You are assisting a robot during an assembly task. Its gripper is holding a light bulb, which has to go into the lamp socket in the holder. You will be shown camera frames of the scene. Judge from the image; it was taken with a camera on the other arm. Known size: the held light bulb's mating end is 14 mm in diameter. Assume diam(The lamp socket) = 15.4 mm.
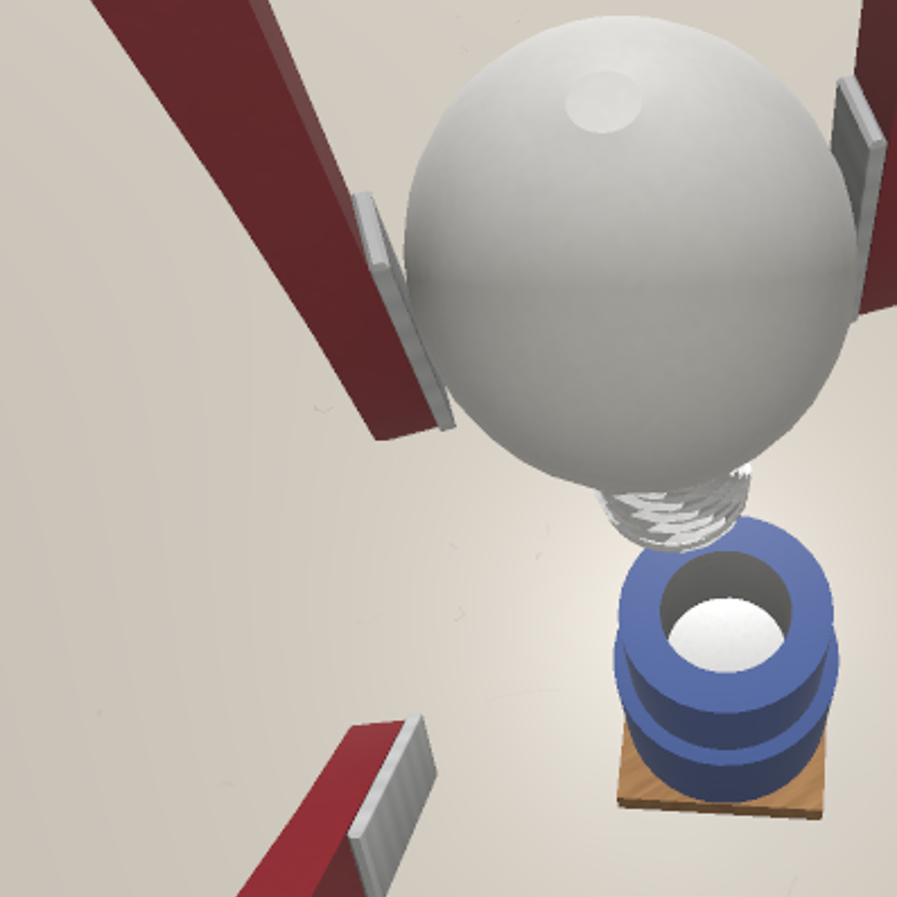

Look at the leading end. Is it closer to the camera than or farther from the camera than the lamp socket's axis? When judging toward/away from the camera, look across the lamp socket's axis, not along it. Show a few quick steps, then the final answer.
Leading end at (674, 484), lamp socket at (726, 610)
Gap along the axis ≈ 32.0 mm
Pushed straight in, it lands at (686, 621)
Its miss has a component of 9.8 px closer to the camera
Scale that way ≈ 7.94 px/mm
Offset = 9.8 / 7.94 = 1.2 mm
Answer: closer

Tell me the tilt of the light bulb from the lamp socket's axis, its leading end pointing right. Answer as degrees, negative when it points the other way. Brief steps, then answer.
Leading end at (674, 484)
30 mm back along its center line: (636, 278)
If it were straight, that would be at (654, 255)
The difference has a component of 18.2 px left
At about 15.51 px/mm, that's 18.2 / 15.51 = 1.2 mm
Its rear end leans asin(1.2 / 30) = 2° that way, so its leading end points right
Answer: 2

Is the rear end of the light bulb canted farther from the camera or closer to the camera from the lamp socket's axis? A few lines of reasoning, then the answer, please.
If it were straight, the light bulb would be seen about 29° from end-on
It's seen about 26° from end-on
Its rear end leans 29 - 26 = 3° closer to the camera, so its leading end points farther from the camera
Answer: closer
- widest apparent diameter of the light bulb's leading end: 150 px
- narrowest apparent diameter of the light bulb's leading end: 135 px
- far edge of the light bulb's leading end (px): (671, 418)
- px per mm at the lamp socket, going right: 8.6
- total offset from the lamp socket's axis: 4.8 mm
